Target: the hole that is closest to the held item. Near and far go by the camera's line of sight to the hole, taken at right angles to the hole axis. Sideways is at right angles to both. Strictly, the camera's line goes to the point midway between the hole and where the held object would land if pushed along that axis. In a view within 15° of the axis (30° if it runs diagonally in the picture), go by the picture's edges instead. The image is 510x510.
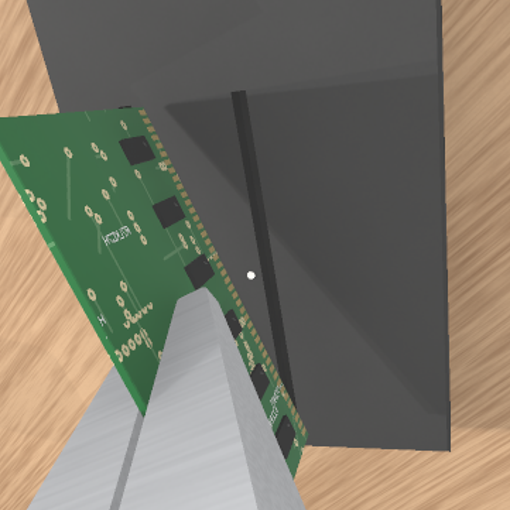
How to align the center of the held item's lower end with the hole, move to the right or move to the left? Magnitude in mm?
right, 8 mm

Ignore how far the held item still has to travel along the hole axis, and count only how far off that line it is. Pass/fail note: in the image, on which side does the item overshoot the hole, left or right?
Left
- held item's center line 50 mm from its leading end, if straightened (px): (151, 408)
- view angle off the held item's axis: 22°

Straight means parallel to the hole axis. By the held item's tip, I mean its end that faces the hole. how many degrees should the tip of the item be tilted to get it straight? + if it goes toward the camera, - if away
+11°

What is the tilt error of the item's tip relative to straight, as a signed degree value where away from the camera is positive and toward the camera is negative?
+11°
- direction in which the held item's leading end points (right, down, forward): [0.26, -0.33, 0.91]

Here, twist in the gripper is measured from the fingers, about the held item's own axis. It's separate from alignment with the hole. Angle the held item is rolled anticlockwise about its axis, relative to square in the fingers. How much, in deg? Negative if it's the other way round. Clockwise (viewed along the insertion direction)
-1

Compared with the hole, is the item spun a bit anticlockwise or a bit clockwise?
anticlockwise
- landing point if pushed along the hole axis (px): (239, 260)
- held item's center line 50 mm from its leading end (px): (150, 357)
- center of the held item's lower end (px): (227, 280)
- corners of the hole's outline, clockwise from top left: (231, 94), (245, 92), (297, 414), (285, 413)
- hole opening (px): (268, 274)
